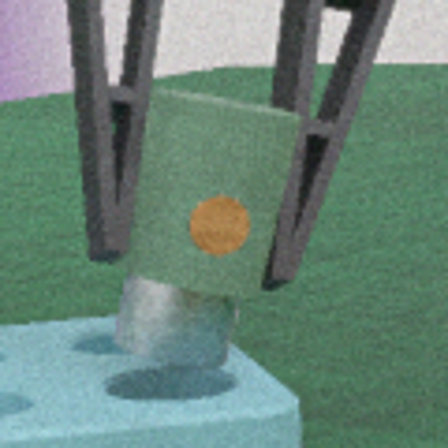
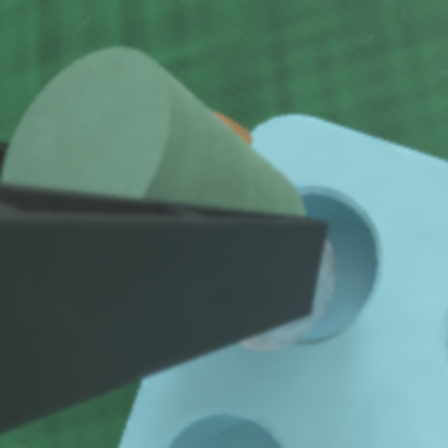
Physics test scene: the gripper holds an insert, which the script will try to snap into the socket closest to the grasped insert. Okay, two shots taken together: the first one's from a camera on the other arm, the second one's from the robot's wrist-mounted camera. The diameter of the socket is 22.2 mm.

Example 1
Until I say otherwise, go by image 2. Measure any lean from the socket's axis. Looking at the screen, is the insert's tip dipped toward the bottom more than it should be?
Yes

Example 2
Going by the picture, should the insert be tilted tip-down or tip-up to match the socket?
tip-up

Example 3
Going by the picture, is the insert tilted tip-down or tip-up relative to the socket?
tip-down

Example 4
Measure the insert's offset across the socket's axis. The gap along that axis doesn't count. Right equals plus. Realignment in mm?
2.4 mm

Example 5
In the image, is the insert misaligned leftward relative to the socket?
Yes

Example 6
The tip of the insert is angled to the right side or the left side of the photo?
It is angled to the right side.

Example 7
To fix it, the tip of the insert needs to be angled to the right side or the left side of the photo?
It needs to be angled to the left side.

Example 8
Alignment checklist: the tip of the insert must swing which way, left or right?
left

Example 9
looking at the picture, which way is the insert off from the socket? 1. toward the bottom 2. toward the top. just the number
1

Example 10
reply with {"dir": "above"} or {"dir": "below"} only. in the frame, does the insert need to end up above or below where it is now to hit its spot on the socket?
{"dir": "above"}

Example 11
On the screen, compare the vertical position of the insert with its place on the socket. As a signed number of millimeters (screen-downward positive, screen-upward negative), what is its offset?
+4.1 mm
